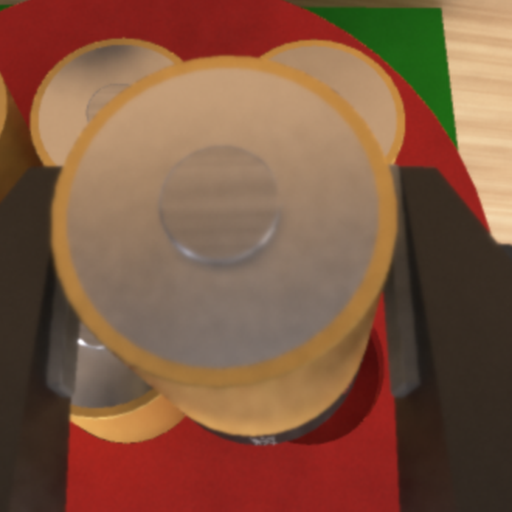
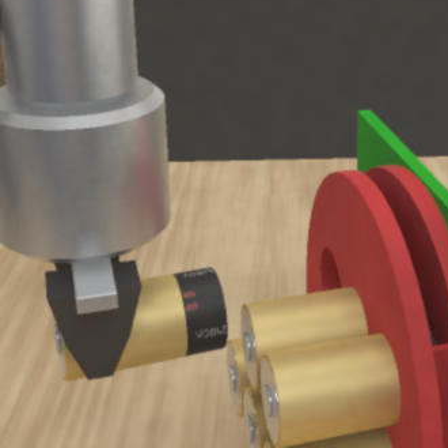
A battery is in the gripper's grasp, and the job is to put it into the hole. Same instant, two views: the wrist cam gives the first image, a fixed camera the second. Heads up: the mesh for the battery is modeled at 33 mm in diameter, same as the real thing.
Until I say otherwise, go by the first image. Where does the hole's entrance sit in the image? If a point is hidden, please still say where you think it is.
(305, 360)

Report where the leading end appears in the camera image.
(258, 333)

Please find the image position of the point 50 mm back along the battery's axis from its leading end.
(230, 240)

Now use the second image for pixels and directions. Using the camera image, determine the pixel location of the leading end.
(217, 307)

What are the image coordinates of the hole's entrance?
(330, 285)

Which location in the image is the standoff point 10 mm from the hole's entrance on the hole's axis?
(308, 289)

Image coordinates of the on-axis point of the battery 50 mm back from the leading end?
(88, 332)

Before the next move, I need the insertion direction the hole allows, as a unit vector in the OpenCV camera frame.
[0.93, -0.09, 0.35]

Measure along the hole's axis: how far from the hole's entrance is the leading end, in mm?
50.4 mm

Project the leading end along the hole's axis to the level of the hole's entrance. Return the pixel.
(338, 289)

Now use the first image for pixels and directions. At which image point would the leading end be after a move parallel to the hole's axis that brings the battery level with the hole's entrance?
(252, 380)

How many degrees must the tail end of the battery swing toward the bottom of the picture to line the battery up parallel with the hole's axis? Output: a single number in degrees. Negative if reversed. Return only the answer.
0

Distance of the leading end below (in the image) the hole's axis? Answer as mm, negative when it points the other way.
4.1

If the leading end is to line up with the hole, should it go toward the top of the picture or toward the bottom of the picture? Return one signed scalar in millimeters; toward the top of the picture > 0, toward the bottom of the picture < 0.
4.1

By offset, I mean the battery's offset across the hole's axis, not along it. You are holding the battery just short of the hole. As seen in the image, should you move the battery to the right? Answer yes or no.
Yes

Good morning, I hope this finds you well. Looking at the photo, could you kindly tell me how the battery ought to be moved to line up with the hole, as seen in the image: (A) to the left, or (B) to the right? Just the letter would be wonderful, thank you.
B

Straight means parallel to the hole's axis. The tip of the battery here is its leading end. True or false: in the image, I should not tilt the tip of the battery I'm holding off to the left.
False

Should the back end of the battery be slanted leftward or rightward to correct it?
It should be slanted rightward.

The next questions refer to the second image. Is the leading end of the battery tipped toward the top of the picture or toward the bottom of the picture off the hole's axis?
up

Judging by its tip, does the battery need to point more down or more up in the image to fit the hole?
down
